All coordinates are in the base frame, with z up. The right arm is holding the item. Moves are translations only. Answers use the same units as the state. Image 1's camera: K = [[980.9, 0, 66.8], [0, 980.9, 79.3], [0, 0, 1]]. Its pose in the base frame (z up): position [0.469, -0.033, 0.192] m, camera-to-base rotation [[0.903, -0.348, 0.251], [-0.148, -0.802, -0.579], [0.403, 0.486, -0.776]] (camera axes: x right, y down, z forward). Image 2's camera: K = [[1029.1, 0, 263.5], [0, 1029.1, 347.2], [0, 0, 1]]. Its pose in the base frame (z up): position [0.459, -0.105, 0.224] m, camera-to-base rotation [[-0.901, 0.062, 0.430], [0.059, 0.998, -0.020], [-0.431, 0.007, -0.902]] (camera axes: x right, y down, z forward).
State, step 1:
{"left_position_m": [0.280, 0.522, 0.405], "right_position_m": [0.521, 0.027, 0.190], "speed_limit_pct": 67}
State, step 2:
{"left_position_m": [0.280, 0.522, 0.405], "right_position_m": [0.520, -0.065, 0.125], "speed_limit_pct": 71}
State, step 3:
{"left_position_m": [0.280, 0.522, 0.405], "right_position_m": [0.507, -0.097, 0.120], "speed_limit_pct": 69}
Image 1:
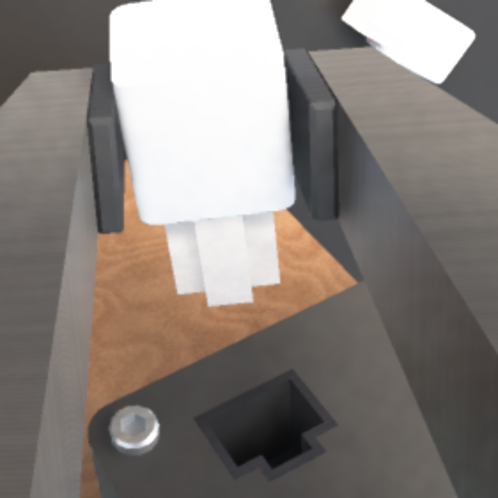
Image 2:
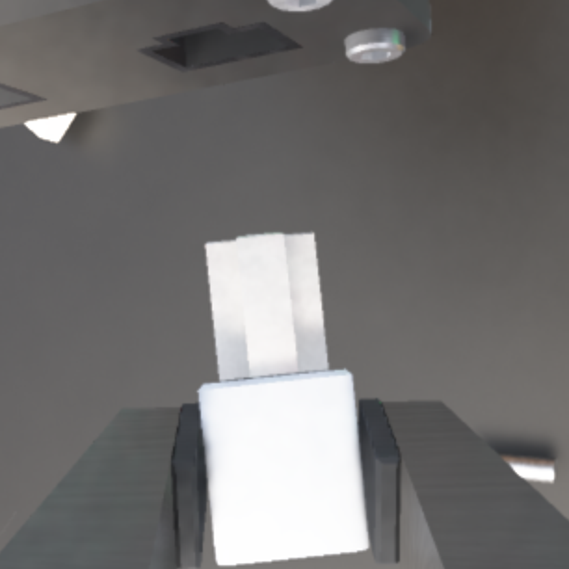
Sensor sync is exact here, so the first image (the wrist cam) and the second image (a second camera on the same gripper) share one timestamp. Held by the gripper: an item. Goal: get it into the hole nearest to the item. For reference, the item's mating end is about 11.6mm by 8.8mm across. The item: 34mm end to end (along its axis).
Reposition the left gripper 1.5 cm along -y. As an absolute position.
[0.280, 0.507, 0.405]
